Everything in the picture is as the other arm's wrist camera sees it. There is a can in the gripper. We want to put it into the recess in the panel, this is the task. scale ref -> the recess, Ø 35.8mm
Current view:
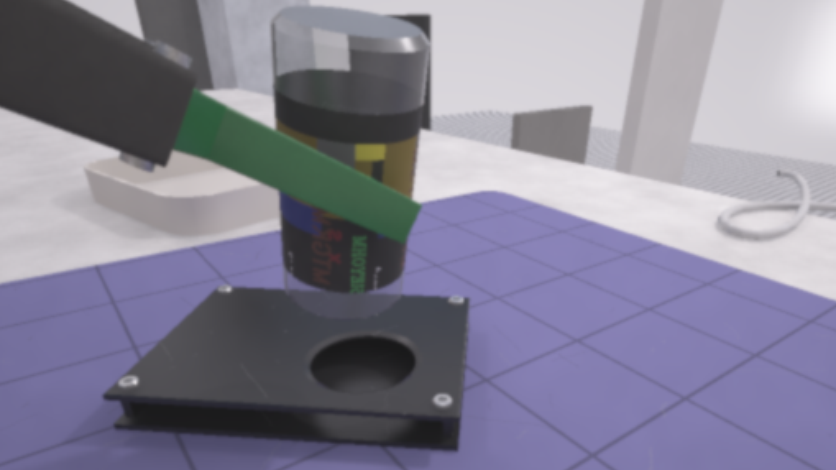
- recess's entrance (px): [363, 358]
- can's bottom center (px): [344, 289]
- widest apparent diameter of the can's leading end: 103 px
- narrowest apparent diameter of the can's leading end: 57 px
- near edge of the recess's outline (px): [366, 389]
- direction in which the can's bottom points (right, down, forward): [-0.14, 0.76, 0.63]
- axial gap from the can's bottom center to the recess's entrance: 31 mm
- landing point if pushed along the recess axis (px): [352, 378]
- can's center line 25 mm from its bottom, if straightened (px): [336, 203]
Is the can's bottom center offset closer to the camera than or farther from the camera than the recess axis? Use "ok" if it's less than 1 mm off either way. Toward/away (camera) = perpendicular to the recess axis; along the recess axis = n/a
closer
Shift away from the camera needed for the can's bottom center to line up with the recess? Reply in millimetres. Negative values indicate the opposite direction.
12
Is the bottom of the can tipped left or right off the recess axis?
left
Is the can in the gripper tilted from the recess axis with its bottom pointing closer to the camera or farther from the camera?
farther
